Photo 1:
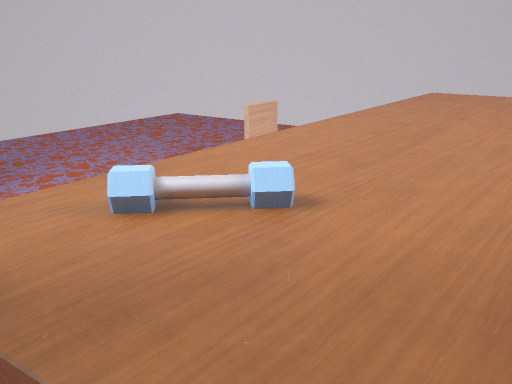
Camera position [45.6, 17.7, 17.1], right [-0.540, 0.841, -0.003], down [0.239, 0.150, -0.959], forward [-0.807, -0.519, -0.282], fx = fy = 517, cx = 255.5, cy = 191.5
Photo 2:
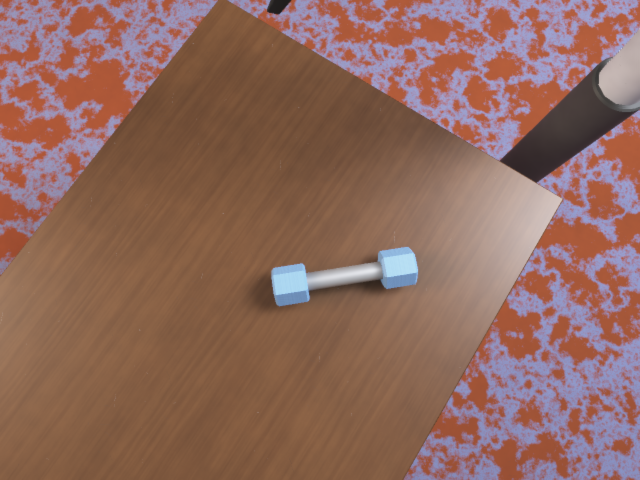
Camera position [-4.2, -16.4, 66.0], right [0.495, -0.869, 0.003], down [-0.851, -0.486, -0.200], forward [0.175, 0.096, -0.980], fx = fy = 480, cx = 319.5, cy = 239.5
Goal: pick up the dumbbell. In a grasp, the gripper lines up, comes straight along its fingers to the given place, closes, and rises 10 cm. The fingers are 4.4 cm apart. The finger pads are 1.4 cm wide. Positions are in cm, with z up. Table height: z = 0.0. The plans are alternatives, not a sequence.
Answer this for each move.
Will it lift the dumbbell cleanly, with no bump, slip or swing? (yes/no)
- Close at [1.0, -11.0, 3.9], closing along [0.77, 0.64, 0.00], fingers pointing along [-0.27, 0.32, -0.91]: no
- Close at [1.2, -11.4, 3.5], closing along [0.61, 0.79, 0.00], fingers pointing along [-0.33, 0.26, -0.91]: no
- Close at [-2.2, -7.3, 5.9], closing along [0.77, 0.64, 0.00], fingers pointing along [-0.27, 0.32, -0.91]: no
